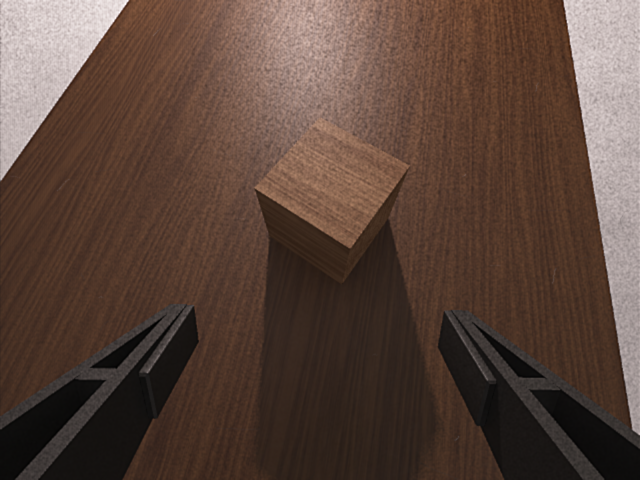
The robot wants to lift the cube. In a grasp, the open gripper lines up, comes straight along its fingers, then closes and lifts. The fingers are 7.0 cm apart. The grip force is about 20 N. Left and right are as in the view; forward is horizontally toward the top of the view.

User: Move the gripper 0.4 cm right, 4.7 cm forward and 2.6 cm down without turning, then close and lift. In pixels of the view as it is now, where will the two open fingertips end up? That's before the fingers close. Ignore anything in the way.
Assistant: (243, 219) and (411, 223)

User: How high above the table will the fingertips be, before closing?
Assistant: 6.2 cm

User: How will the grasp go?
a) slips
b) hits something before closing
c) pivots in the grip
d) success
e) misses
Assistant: e

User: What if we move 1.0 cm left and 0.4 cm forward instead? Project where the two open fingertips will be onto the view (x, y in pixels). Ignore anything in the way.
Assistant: (165, 310) and (403, 315)

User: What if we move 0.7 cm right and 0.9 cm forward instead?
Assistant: (224, 294) and (458, 299)
